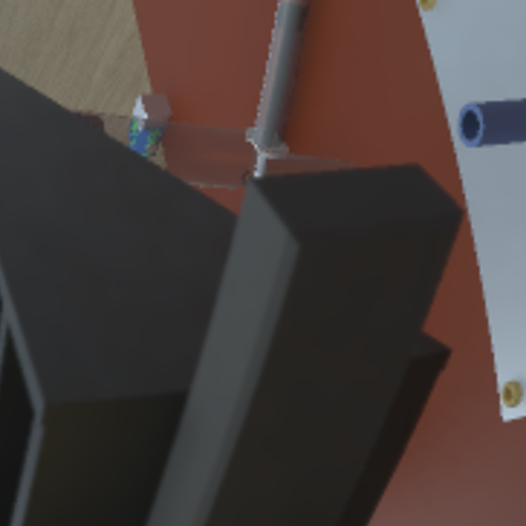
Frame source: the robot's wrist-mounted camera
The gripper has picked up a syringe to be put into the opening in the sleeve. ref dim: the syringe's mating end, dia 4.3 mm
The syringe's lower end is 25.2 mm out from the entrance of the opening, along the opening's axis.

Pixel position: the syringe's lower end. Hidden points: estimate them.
[350, 170]
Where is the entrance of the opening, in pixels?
[470, 125]
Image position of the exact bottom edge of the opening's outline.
[471, 140]
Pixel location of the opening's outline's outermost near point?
[479, 124]
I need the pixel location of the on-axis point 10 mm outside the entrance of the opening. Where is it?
[429, 128]
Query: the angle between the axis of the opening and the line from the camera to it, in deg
52.0°
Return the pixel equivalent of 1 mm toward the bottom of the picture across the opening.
5.4
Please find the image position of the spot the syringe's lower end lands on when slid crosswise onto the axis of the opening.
[362, 134]
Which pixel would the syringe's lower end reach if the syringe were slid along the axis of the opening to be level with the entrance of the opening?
[458, 160]
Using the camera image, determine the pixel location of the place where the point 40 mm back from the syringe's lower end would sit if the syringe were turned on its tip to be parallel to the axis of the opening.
[148, 184]
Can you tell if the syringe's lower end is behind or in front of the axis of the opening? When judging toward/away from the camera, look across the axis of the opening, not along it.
behind
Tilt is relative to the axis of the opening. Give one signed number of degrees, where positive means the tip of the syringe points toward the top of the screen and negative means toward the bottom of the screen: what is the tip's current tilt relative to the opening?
-8.3
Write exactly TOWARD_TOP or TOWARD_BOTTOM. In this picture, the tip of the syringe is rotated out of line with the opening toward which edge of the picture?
TOWARD_BOTTOM
